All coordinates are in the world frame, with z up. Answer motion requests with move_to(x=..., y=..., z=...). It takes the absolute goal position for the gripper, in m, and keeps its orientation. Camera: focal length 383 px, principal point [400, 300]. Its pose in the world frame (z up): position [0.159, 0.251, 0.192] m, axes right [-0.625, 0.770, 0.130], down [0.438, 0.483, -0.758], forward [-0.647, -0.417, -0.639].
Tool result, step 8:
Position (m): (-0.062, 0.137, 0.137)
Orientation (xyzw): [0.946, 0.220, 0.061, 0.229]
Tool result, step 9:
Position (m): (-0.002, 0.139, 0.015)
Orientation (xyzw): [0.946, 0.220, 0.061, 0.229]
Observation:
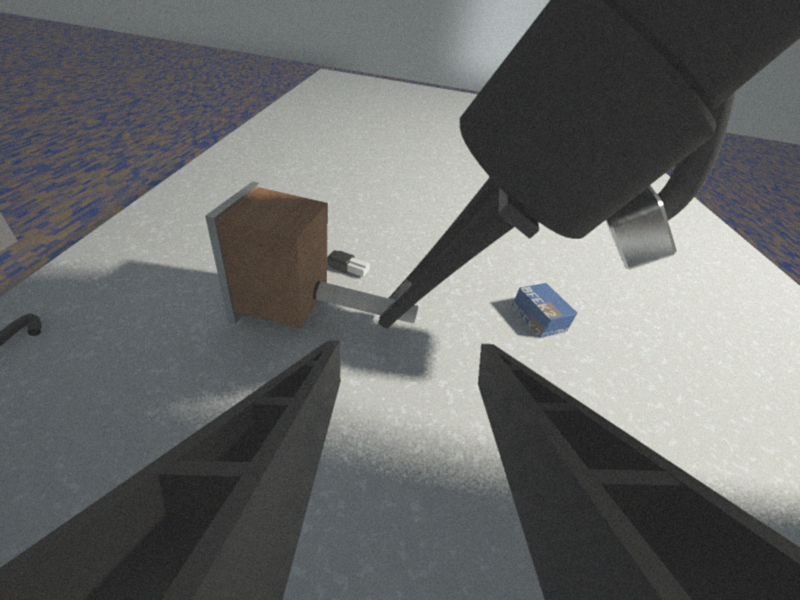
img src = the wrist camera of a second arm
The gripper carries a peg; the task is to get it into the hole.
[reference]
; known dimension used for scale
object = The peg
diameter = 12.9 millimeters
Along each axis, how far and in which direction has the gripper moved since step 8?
(0.060, 0.002, -0.122)
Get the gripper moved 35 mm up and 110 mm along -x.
move_to(x=-0.112, y=0.139, z=0.050)
